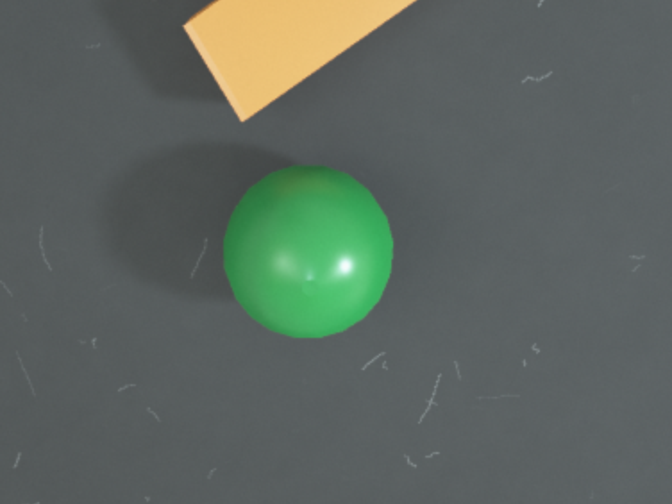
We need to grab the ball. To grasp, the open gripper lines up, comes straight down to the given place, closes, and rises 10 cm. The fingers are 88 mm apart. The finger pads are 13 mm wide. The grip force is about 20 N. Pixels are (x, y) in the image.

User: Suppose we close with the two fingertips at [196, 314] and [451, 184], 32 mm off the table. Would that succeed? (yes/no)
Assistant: yes
